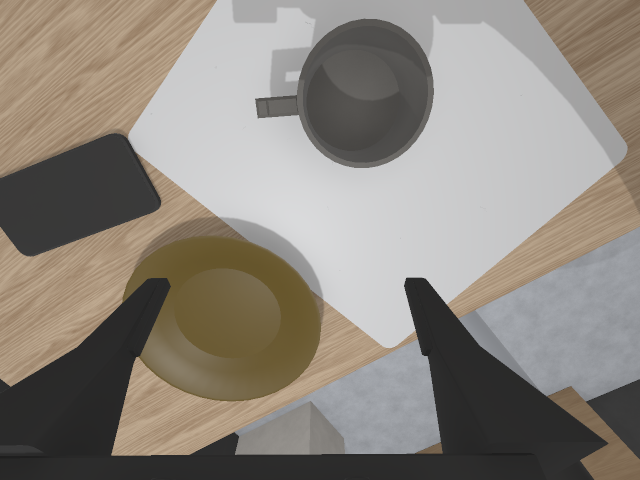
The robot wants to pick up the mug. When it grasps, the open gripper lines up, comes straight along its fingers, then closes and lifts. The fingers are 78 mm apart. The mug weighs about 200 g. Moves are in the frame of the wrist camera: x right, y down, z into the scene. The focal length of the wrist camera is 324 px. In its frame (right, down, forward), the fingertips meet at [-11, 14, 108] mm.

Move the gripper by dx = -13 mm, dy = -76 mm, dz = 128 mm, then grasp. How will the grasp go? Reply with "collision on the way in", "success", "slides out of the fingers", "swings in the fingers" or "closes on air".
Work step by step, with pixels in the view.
Open fingertips: [233, 154] and [340, 154]
Their height above the table: 49 mm
Way in: a finger hits the mug at [351, 164].
Answer: collision on the way in

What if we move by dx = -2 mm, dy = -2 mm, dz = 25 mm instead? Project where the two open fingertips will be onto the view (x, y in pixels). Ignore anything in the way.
[192, 269] and [383, 269]

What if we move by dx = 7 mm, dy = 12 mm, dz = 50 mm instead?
[232, 292] and [393, 292]
